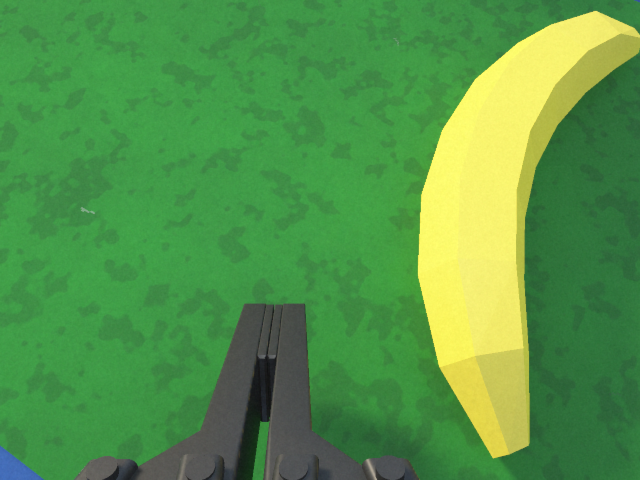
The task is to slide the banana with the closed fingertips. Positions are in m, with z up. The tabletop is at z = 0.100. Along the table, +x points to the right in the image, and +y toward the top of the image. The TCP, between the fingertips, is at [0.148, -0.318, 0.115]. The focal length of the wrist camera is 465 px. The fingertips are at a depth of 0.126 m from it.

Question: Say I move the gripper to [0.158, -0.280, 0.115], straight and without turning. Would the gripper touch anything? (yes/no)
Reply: no
